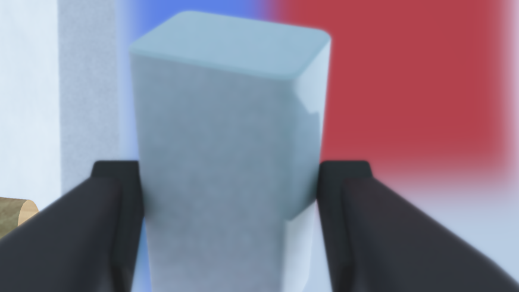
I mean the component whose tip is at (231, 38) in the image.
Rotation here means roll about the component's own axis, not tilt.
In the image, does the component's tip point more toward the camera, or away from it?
toward
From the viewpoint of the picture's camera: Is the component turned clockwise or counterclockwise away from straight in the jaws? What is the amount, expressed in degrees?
24° clockwise
